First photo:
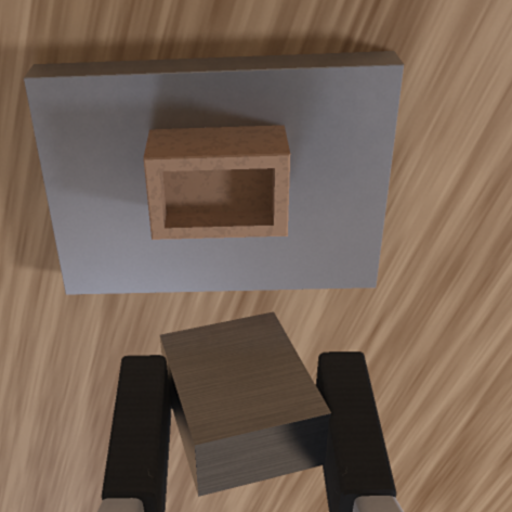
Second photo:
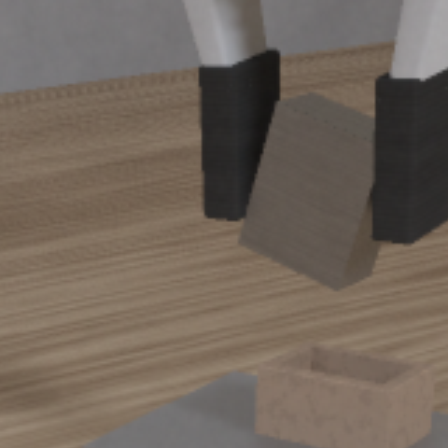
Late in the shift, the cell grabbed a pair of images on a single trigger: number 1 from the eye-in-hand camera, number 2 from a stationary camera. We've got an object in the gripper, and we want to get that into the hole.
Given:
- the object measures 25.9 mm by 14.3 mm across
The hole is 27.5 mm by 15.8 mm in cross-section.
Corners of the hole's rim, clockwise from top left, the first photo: (159, 171), (275, 168), (273, 225), (164, 228)
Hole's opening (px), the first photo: (217, 199)
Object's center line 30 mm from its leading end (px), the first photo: (262, 450)
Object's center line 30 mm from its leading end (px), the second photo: (345, 124)
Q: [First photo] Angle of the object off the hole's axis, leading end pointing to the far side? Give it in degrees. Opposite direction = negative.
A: +1
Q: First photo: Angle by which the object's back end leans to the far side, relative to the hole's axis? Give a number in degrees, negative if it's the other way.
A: -1
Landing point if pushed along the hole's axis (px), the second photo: (297, 389)
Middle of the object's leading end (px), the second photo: (303, 260)
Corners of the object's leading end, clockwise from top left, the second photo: (237, 243), (271, 230), (370, 276), (337, 291)
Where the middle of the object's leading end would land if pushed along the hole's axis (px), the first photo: (218, 271)
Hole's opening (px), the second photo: (346, 364)
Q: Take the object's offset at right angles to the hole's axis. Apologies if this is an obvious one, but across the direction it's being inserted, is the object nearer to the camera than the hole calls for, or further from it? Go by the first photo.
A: further
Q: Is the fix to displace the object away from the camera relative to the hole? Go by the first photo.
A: No
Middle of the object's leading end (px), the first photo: (218, 347)
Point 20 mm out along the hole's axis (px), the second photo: (351, 280)
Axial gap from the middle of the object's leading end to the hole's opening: 29.4 mm
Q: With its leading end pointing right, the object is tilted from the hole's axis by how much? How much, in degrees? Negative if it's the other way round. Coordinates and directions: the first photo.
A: -16
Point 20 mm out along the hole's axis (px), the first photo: (217, 243)
